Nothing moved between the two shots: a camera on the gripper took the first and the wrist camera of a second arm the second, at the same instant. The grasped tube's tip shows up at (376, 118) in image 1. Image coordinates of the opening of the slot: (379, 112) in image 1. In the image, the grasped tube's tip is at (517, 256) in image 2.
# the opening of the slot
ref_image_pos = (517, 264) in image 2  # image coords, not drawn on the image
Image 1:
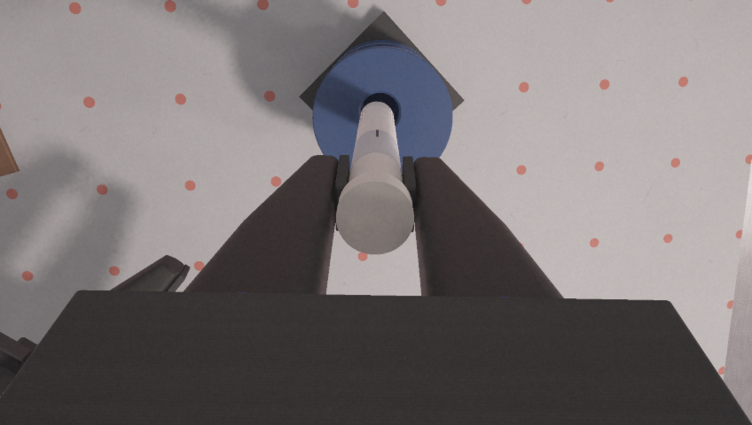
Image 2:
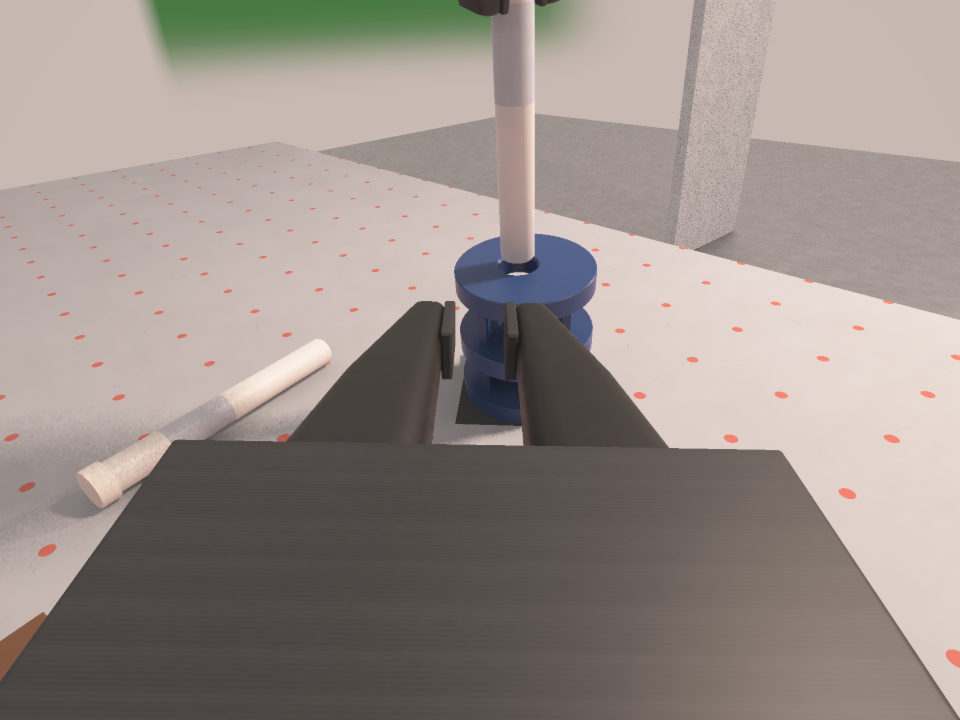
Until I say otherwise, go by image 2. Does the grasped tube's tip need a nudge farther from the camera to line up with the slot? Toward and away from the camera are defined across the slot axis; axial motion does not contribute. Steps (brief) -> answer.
Leading end at (517, 256), slot at (517, 264)
Gap along the axis ≈ 4.3 mm
Pushed straight in, it lands at (518, 266)
Its miss has a component of 2.3 px closer to the camera
Scale that way ≈ 1.34 px/mm
Offset = 2.3 / 1.34 = 1.7 mm
Answer: yes
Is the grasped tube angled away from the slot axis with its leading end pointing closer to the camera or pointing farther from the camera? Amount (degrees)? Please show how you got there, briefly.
If it were straight, the grasped tube would be seen about 61° from end-on
It's seen about 61° from end-on
Its rear end leans 61 - 61 = 0°
Answer: 0°
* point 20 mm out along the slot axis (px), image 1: (379, 122)
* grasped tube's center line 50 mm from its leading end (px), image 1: (376, 148)
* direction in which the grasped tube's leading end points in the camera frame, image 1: [0.00, -0.33, 0.94]
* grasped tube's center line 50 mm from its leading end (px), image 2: (514, 115)
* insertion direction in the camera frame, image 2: [0.06, 0.78, 0.62]
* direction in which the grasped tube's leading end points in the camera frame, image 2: [0.06, 0.78, 0.62]
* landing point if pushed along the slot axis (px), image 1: (376, 116)
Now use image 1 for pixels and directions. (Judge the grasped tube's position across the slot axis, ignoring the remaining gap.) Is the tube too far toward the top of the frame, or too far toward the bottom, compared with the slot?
Too far toward the bottom
